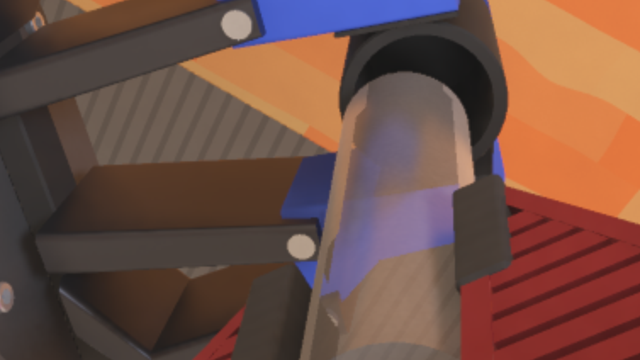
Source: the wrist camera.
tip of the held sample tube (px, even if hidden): (405, 129)
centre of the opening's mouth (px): (423, 102)
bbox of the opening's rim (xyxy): [353, 35, 493, 165]
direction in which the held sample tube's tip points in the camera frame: [-0.01, -0.36, 0.93]
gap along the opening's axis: 1.6 mm
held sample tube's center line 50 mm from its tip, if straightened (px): (399, 302)
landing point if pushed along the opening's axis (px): (405, 125)
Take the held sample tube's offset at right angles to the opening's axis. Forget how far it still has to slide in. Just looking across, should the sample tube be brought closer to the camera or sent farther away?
closer
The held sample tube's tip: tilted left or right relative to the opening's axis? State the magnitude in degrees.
0 degrees
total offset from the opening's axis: 4.9 mm
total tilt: 0 degrees
